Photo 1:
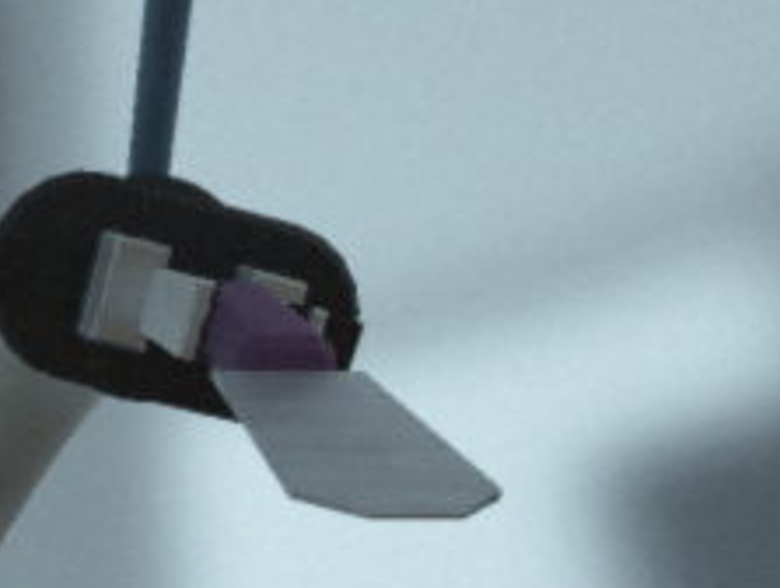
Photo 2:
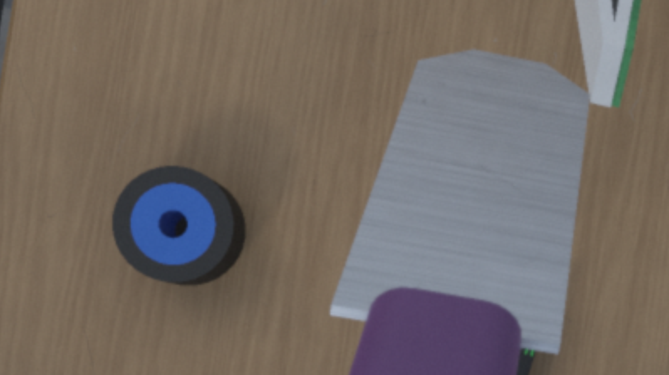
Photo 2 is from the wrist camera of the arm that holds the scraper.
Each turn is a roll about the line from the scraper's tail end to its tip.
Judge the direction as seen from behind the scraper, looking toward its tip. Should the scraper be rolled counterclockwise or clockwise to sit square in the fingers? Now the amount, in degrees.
Counterclockwise, 14 deg
